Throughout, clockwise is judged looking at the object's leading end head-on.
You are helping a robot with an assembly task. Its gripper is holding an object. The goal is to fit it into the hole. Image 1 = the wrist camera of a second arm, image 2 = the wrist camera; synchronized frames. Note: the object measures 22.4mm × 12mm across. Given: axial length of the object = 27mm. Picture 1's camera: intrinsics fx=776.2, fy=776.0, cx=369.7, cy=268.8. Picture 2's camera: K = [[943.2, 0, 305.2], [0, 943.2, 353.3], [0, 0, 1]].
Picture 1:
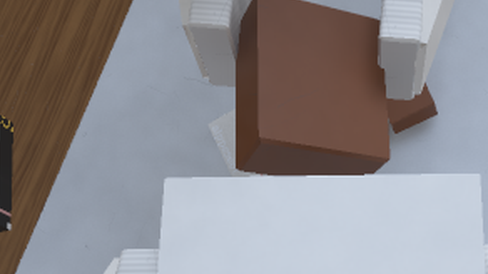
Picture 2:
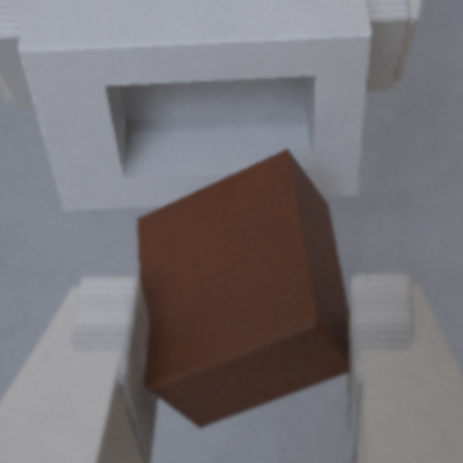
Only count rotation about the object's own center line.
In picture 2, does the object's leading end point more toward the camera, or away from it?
Away
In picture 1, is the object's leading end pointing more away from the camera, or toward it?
Toward
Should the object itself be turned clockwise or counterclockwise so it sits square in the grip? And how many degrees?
Counterclockwise, 26 deg
